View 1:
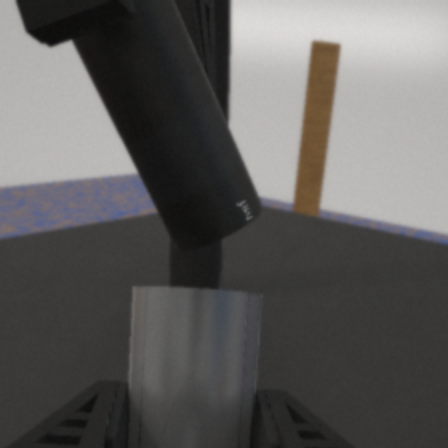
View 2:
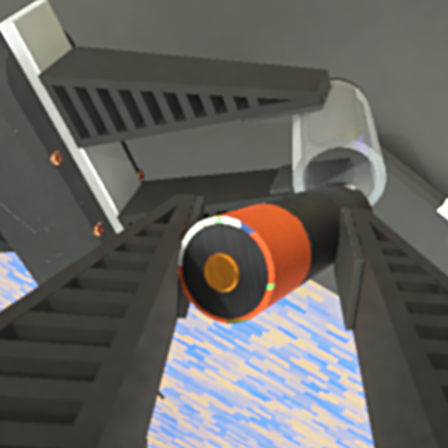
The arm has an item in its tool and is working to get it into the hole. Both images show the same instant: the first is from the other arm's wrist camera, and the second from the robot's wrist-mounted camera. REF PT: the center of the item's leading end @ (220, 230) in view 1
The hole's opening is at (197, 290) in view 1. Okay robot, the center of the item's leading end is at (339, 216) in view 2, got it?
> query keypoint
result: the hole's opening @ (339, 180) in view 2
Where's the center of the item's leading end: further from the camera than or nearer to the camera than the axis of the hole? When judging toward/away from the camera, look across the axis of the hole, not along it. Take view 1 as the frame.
Nearer

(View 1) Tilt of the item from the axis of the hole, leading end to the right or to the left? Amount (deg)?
Right, 28.9 degrees

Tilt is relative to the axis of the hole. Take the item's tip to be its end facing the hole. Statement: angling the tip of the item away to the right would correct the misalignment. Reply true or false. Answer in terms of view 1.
false

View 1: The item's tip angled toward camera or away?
away

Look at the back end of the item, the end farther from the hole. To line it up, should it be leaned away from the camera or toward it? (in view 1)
Away

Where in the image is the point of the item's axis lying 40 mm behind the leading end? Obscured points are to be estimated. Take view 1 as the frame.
(133, 43)

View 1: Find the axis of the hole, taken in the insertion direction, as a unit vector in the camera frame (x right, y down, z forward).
[-0.06, 0.99, 0.11]

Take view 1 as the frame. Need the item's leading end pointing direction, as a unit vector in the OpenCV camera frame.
[0.43, 0.82, 0.37]

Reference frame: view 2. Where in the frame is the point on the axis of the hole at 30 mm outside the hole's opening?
(346, 238)

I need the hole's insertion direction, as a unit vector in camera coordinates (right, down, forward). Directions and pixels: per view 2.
[0.00, -0.56, 0.83]

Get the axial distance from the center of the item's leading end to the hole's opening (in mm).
13.3 mm

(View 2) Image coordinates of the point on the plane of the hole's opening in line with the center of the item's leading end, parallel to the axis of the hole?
(336, 192)

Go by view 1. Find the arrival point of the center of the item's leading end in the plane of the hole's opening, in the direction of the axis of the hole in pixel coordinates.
(216, 291)
